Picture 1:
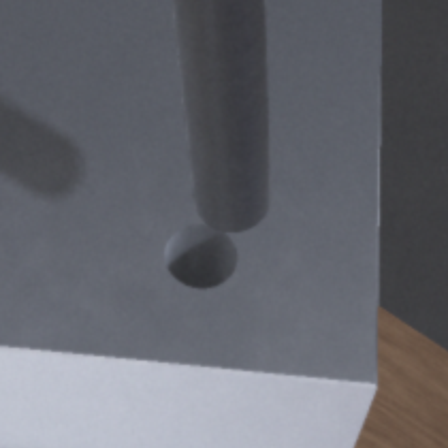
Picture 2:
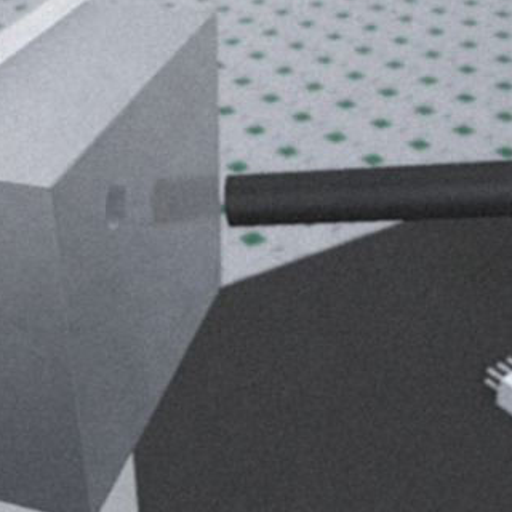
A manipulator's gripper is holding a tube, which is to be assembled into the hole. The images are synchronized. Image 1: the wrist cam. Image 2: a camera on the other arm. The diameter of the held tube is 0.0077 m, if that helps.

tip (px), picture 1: (232, 197)
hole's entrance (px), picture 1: (201, 256)
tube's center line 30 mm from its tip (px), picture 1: (221, 43)
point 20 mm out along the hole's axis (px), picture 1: (222, 154)
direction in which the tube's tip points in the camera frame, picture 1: [-0.03, 0.57, 0.82]
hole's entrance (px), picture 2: (116, 203)
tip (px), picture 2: (229, 201)
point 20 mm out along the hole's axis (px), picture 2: (241, 221)
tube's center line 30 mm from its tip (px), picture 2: (444, 191)
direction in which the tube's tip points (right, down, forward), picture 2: [-0.97, 0.03, 0.24]
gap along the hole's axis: 18.7 mm
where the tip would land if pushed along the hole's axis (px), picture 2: (110, 184)
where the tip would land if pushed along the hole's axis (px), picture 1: (211, 290)

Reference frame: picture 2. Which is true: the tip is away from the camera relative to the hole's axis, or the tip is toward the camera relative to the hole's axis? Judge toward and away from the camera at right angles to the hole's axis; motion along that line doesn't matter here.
toward

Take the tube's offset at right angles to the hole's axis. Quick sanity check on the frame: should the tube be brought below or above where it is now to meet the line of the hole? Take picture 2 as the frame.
Below

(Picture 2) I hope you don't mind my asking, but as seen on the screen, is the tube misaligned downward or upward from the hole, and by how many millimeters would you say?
Upward, 2.7 mm

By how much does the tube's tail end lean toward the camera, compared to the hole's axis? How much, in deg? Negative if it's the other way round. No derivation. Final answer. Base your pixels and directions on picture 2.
-3

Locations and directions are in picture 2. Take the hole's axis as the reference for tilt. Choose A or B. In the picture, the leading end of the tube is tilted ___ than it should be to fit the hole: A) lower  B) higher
A

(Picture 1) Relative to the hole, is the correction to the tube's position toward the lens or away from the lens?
Away from the lens

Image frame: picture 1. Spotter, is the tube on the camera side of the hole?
Yes
